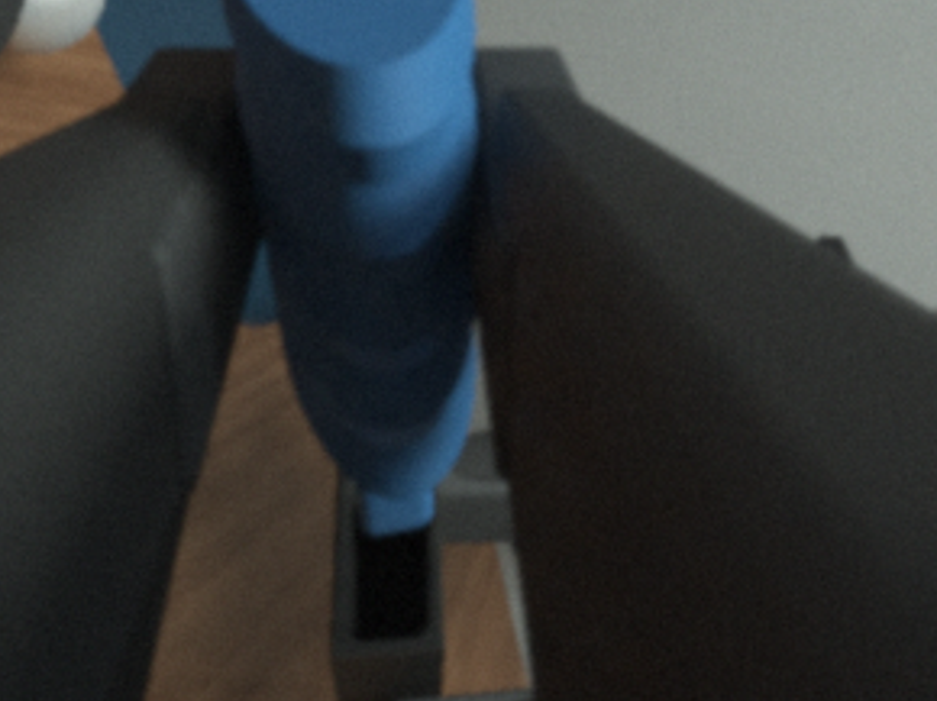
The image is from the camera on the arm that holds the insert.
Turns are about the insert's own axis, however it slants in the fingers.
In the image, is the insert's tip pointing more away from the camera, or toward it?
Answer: Away

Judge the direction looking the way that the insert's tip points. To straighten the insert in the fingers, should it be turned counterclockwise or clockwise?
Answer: Clockwise
